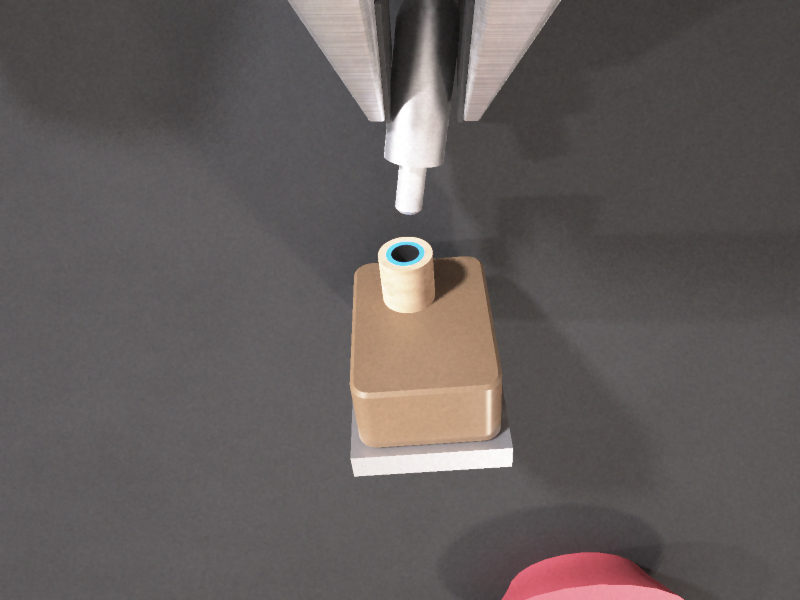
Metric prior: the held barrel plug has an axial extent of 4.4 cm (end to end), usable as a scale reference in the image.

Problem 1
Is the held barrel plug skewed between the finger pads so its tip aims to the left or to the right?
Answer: left
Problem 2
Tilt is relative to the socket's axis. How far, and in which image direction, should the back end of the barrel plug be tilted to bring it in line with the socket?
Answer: 10.6° to the left
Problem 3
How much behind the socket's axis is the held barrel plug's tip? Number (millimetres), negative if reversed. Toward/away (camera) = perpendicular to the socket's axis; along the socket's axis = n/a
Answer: +1
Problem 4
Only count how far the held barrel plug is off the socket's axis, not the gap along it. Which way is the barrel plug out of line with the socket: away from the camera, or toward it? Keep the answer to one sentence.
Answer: It is out of line away from the camera.
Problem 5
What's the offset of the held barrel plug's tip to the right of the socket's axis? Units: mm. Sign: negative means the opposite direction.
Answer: +1
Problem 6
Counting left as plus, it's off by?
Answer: -1 mm
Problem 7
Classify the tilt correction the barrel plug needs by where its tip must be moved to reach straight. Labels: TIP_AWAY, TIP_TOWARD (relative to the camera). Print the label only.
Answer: TIP_AWAY
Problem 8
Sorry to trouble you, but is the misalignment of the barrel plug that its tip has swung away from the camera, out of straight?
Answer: No
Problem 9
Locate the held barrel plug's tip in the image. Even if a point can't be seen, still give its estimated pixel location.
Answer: (408, 211)
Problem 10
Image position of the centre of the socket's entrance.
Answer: (405, 253)
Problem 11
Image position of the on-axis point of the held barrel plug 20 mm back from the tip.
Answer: (418, 113)
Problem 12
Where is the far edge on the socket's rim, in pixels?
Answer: (404, 244)
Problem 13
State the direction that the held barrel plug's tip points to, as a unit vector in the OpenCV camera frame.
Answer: [-0.10, 0.89, 0.44]
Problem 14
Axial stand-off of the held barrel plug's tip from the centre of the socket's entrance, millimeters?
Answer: 10 mm
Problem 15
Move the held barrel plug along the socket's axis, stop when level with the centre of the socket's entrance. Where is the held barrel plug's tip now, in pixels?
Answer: (411, 248)
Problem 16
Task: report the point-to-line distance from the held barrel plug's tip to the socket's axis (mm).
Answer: 2
